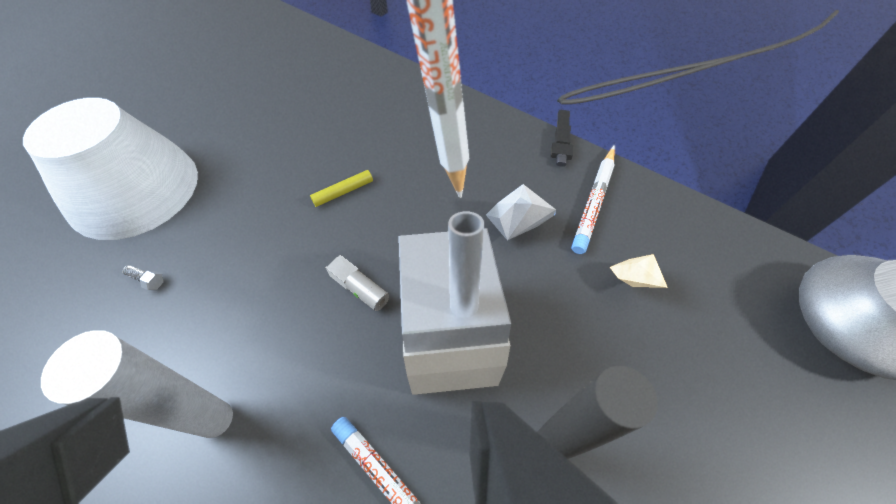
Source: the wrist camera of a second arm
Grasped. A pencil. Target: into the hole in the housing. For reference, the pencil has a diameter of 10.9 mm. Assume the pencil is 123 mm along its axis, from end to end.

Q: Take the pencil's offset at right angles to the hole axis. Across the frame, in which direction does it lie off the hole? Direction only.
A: left

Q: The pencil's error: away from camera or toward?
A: Away from the camera.

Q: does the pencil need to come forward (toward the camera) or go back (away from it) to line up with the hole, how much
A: forward, 14.9 mm

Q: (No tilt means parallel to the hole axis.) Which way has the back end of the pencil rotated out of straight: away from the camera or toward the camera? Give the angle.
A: Toward the camera, 16°

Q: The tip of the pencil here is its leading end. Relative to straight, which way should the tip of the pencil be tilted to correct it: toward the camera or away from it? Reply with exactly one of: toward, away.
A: toward

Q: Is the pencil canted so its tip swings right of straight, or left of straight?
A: Right

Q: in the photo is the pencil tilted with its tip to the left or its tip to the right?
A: right

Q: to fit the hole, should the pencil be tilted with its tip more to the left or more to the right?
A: left
